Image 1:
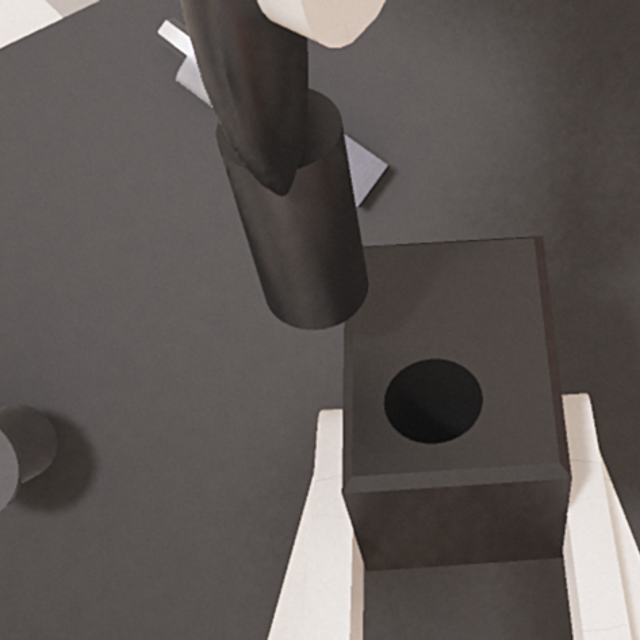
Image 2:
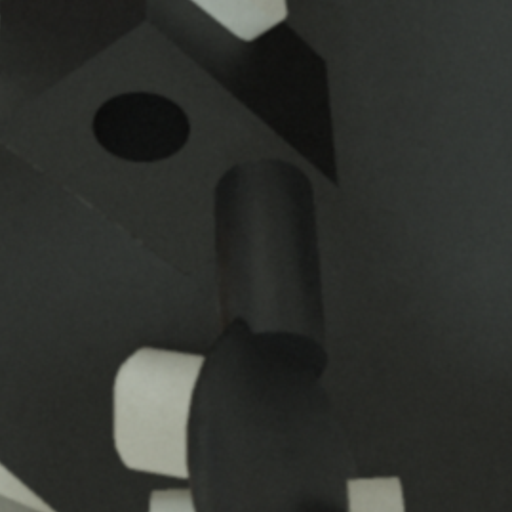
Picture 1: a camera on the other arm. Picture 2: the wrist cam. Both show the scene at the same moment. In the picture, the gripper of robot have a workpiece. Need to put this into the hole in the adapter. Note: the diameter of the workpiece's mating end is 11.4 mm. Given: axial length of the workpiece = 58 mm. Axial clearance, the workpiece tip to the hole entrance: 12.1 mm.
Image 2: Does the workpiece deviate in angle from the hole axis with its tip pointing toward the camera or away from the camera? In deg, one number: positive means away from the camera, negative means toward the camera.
-1.2

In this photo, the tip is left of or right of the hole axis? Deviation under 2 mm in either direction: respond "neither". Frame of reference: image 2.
right

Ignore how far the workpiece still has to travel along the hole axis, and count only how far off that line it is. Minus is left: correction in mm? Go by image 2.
-14.1 mm

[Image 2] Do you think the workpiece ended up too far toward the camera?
Yes

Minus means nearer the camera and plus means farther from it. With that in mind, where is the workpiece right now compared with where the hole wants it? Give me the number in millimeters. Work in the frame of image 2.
-1.8 mm

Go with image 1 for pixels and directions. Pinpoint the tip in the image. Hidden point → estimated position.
(317, 290)

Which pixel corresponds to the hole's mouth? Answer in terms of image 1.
(433, 400)

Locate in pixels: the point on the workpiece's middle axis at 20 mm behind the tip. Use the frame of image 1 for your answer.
(287, 159)

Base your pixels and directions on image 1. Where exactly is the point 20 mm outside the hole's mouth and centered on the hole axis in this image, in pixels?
(421, 298)

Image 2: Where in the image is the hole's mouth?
(141, 128)

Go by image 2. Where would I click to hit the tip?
(263, 191)

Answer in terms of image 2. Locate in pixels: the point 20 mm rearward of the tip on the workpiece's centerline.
(271, 332)

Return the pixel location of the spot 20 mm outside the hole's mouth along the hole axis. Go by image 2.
(139, 255)

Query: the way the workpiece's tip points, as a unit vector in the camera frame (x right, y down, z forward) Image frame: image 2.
[-0.07, -0.83, 0.55]

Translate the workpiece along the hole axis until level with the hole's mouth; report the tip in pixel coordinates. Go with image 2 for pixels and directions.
(259, 116)

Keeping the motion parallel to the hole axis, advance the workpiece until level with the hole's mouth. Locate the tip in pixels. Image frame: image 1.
(333, 351)

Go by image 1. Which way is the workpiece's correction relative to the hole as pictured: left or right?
Right

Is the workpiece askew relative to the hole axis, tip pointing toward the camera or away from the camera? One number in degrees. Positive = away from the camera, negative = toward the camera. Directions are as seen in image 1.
-0.9
